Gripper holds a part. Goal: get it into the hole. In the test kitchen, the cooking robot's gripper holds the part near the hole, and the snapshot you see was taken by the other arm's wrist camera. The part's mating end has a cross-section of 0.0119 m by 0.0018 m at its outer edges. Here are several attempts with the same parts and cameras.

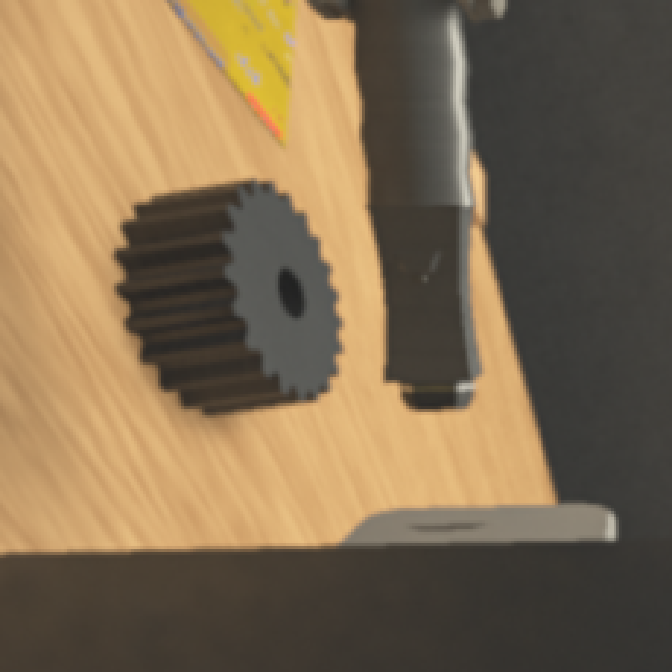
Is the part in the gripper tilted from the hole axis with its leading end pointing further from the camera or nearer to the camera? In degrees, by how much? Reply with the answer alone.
0 deg
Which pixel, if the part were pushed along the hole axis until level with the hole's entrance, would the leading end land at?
[446, 526]

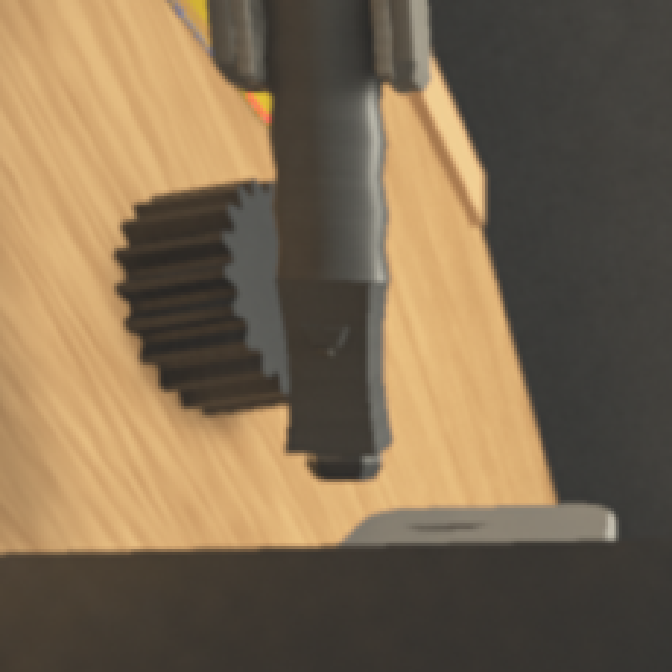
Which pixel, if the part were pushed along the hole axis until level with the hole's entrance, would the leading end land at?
[348, 535]

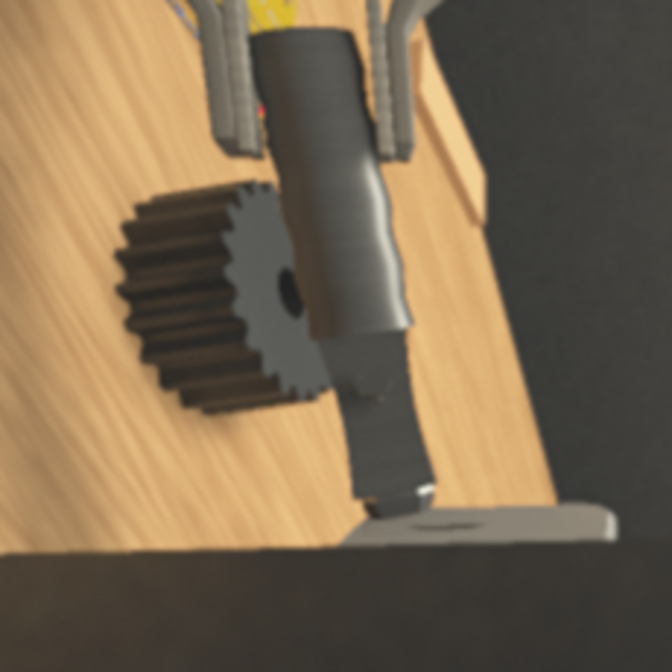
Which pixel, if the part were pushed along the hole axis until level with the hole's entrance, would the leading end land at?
[402, 519]

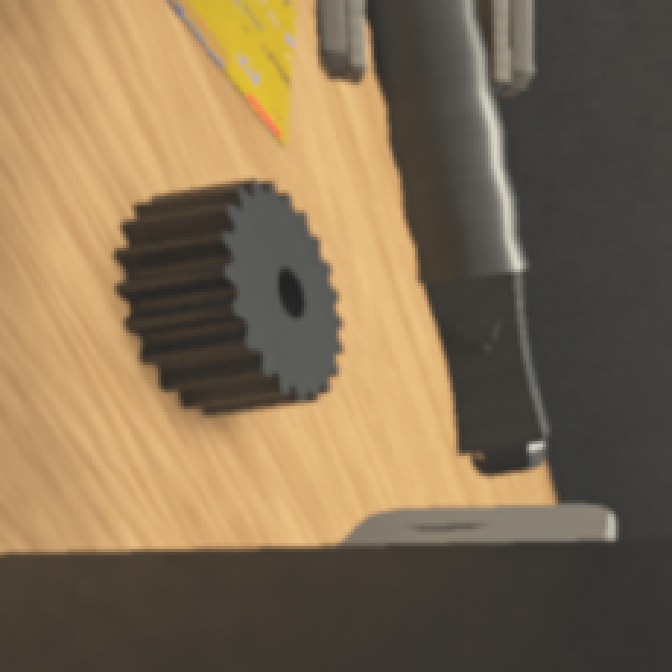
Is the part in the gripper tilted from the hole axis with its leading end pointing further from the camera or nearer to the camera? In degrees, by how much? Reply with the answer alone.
0 deg
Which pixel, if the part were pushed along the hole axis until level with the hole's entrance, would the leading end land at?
[513, 529]
